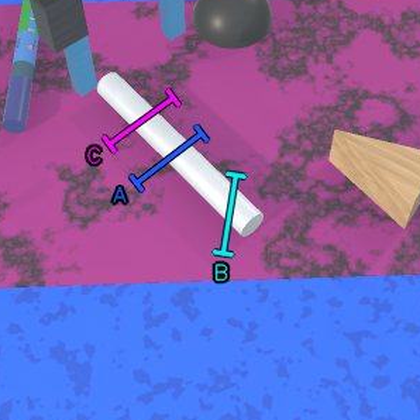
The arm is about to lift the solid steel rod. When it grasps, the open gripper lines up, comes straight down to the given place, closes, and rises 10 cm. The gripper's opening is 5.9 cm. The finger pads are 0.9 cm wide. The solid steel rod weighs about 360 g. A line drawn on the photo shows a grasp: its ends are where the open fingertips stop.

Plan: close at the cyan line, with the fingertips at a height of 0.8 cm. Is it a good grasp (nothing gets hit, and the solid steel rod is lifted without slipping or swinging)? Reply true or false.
false
